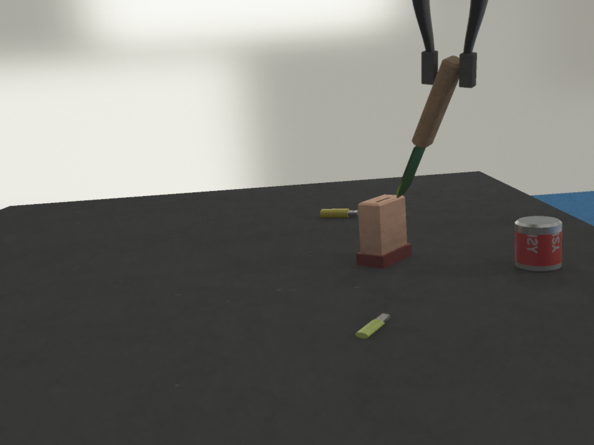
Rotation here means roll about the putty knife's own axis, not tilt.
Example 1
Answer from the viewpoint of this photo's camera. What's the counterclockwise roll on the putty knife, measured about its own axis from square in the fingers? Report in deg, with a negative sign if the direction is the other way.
-1

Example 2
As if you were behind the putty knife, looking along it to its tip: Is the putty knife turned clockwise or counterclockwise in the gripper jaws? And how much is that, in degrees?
Clockwise, 1 deg

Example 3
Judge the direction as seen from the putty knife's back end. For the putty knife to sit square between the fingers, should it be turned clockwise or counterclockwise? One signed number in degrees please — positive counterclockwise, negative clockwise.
1
